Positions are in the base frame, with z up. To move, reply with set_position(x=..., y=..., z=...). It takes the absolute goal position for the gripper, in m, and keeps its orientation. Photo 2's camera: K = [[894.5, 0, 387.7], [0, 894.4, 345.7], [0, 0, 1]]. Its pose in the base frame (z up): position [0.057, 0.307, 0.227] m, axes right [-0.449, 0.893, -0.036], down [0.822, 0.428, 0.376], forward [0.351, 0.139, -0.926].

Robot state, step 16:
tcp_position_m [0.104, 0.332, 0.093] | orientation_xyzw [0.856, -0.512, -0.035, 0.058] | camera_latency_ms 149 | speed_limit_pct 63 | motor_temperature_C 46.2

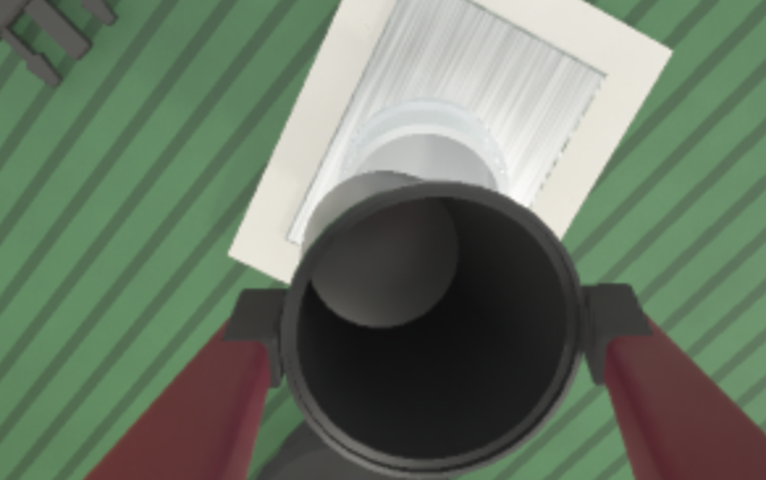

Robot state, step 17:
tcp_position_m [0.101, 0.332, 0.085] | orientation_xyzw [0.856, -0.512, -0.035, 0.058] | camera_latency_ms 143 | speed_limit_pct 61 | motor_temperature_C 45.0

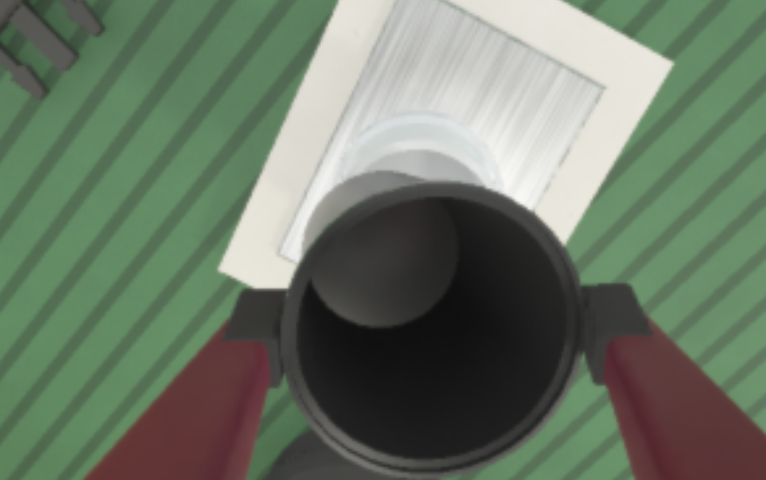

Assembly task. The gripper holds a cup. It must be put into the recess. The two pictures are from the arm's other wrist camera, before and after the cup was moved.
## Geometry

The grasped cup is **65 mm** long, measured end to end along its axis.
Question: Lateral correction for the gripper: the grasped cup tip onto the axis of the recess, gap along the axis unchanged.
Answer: set_position(x=0.097, y=0.338, z=0.085)

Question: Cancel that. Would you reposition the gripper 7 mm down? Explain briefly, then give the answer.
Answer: Now at [0.101, 0.332, 0.085]
Move by [0.000, 0.000, -0.007]
x: 0.101 + 0.000 = 0.101
y: 0.332 + 0.000 = 0.332
z: 0.085 - 0.007 = 0.078
Answer: set_position(x=0.101, y=0.332, z=0.078)

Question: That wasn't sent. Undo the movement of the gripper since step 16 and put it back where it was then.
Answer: set_position(x=0.104, y=0.332, z=0.093)
